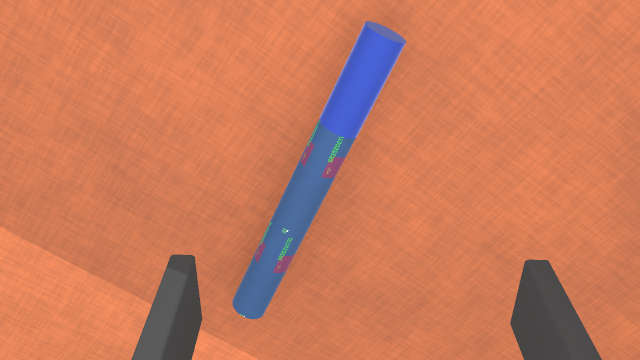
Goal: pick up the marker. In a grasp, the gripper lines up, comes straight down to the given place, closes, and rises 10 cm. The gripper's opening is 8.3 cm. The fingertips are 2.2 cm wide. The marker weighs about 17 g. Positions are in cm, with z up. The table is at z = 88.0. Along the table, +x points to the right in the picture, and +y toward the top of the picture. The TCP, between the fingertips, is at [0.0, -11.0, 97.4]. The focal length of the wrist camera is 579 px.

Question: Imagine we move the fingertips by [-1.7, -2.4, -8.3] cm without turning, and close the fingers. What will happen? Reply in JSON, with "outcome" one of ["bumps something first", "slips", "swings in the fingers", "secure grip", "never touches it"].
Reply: {"outcome": "slips"}

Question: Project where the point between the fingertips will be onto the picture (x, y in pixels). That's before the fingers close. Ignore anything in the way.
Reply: [303, 199]

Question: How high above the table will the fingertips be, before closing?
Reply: 1.2 cm

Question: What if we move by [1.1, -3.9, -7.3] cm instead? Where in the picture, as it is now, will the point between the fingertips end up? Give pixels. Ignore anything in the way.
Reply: [373, 244]

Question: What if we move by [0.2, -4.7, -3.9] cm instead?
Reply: [353, 317]

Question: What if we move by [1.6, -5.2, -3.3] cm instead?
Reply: [394, 340]

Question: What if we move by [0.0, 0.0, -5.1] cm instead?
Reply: [350, 188]
